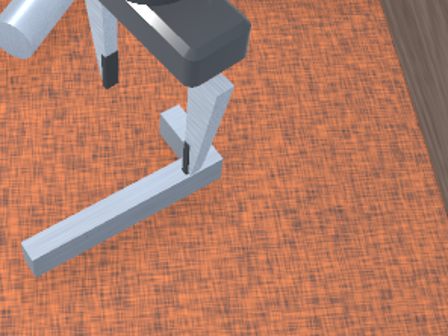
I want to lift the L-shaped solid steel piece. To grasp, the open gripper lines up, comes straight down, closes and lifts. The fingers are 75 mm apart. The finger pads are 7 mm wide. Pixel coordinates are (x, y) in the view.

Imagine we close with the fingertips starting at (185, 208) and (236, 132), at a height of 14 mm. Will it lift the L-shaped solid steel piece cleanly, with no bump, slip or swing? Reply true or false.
false
